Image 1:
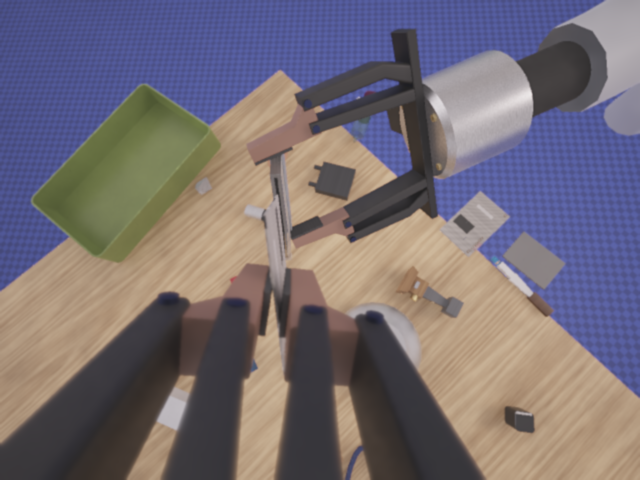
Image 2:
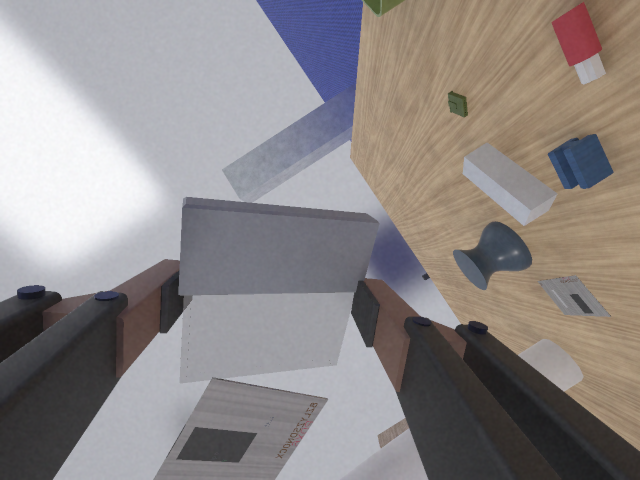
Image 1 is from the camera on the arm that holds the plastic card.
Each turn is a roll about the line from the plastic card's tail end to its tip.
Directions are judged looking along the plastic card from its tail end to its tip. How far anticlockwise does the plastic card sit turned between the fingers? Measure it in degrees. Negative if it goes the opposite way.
13
